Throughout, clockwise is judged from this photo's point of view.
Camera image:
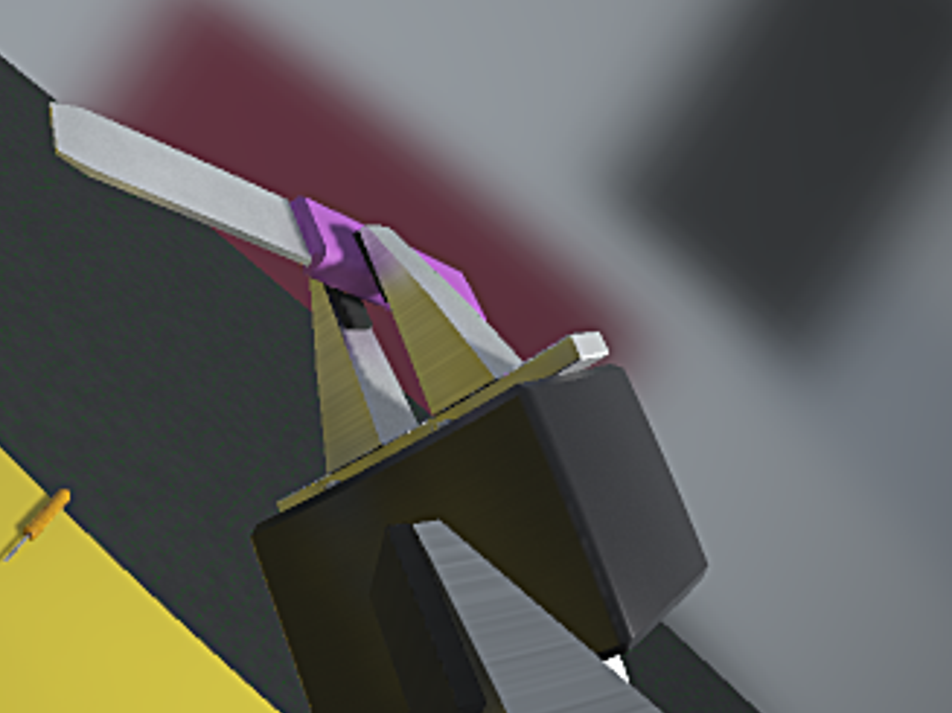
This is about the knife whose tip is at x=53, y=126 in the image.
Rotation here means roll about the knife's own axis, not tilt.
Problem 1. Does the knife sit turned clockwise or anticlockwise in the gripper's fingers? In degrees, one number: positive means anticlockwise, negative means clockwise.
10
